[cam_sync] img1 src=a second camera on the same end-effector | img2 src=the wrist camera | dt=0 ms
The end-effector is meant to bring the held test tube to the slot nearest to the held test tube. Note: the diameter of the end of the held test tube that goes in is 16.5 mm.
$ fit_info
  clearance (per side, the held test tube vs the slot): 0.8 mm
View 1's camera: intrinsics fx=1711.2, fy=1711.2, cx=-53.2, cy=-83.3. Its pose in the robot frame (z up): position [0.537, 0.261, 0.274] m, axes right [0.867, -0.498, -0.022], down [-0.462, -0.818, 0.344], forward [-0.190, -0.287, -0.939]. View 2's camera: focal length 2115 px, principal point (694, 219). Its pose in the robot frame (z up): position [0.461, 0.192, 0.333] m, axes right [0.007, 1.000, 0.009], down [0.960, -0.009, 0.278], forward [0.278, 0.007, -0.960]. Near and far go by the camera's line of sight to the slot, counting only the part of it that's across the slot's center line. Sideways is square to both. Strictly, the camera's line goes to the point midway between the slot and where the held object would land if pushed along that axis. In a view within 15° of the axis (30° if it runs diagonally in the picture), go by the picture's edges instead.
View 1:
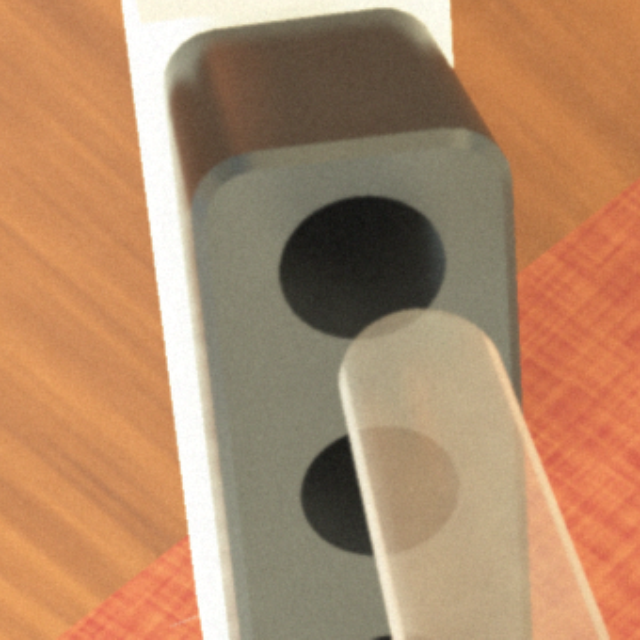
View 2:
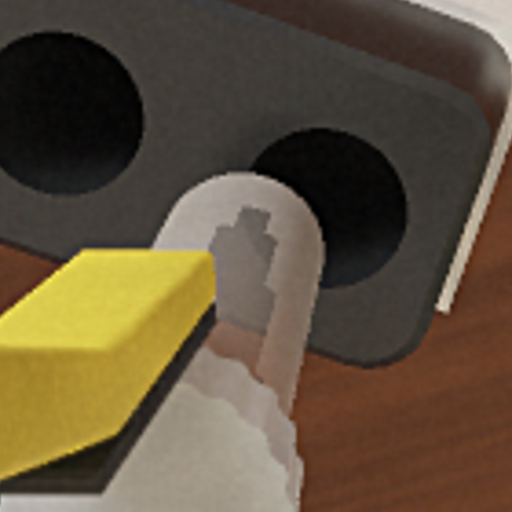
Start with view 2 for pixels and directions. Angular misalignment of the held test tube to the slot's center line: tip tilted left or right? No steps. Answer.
left
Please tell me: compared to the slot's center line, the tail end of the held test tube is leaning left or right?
right
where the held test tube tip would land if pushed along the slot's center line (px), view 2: (265, 216)
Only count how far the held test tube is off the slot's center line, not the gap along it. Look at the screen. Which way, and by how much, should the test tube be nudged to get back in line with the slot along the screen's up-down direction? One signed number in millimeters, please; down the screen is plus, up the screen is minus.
-0.8 mm
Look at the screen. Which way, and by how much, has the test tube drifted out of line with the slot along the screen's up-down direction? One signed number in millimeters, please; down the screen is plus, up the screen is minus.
+0.8 mm
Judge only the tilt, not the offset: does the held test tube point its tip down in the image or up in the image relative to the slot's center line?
down
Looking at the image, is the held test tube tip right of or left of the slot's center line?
left
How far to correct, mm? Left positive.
-6.4 mm
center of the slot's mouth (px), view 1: (362, 268)
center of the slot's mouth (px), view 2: (324, 209)
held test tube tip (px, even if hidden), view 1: (419, 375)
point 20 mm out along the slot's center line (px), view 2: (292, 263)
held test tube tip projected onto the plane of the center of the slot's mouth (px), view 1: (393, 310)
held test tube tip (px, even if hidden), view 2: (243, 248)
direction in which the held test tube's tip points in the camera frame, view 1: [0.10, -0.27, 0.96]
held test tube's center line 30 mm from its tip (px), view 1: (474, 559)
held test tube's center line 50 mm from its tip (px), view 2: (185, 406)
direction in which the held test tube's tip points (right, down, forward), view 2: [-0.11, -0.24, 0.96]
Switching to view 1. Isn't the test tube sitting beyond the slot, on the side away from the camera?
Yes
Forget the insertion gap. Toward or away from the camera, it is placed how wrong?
Too far away from the camera
